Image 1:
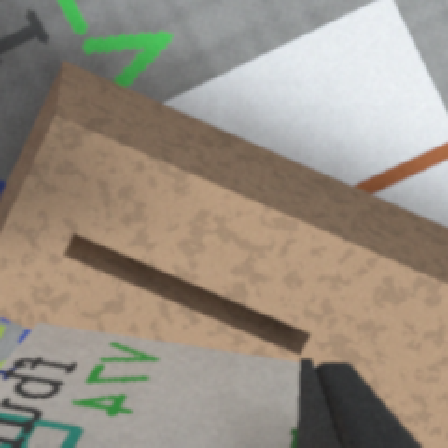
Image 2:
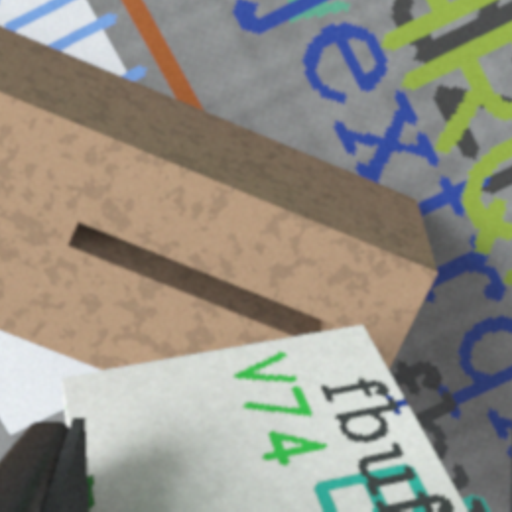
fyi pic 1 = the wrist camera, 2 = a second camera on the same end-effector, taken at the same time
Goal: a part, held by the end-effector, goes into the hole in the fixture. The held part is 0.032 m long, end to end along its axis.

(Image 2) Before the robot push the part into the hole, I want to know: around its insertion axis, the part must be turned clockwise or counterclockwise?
Clockwise

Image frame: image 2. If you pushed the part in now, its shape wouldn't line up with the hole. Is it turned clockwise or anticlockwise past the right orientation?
It's turned anticlockwise past it.

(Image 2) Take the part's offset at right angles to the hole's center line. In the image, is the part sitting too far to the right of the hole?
Yes

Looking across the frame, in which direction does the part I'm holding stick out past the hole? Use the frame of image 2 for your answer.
To the right.

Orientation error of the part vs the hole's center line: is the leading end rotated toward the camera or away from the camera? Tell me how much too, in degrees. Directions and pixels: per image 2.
Toward, 6°

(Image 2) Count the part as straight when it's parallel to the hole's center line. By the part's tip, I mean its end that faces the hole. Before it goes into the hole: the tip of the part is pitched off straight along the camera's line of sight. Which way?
Toward the lens

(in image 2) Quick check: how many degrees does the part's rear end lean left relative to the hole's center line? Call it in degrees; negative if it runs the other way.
-17

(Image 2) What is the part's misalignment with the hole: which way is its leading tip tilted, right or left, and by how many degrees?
Left, 17 degrees
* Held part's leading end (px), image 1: [174, 354]
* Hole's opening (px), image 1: [187, 294]
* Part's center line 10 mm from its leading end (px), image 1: [144, 412]
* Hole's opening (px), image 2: [202, 285]
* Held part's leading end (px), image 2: [217, 359]
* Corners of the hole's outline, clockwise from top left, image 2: [78, 221], [335, 325], [323, 348], [67, 245]
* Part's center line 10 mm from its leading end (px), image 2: [249, 448]
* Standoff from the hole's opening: 10.8 mm
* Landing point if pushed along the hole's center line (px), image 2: [223, 293]
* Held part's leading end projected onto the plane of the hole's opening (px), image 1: [168, 287]
